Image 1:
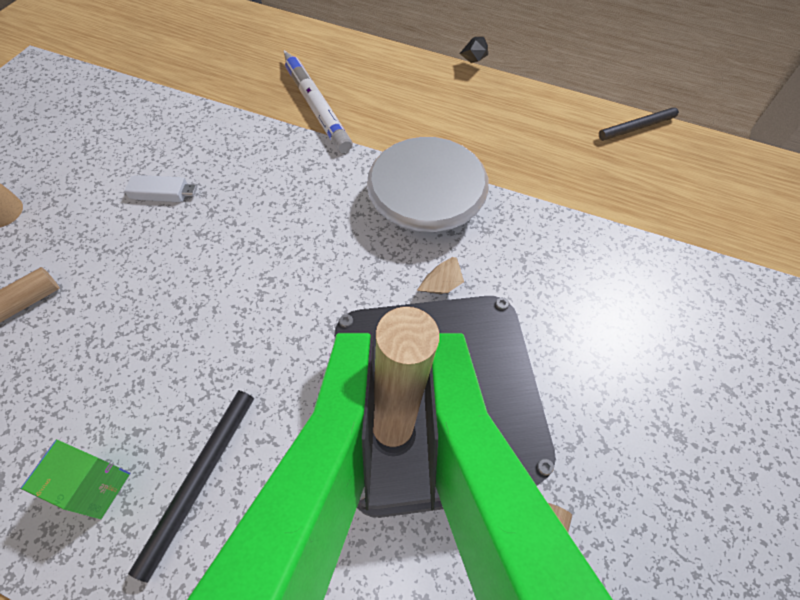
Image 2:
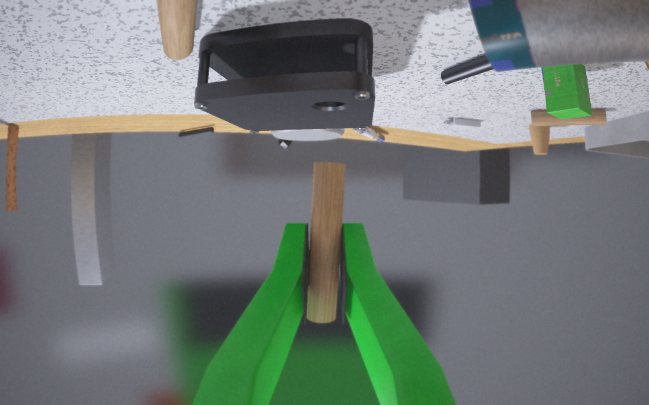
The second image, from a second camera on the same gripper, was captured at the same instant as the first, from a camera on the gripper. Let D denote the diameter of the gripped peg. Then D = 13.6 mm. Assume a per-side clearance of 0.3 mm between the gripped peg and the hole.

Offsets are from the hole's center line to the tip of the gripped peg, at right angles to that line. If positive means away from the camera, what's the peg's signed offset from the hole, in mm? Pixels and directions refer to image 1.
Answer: -5.0 mm
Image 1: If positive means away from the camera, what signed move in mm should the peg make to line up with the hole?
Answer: +5.0 mm
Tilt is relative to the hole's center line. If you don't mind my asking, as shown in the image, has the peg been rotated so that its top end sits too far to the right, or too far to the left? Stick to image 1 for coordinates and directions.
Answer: Its top end sits 3° too far to the right.
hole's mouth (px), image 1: (393, 433)
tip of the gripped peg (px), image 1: (392, 425)
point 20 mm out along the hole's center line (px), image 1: (392, 417)
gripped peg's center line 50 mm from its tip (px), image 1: (402, 369)
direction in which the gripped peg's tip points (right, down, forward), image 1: [-0.06, 0.50, 0.87]
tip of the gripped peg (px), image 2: (329, 163)
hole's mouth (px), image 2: (330, 106)
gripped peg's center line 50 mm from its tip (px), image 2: (323, 276)
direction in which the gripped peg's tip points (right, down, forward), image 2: [0.06, -1.00, -0.05]
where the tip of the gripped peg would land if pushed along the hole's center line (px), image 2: (329, 103)
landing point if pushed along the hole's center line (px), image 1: (393, 446)
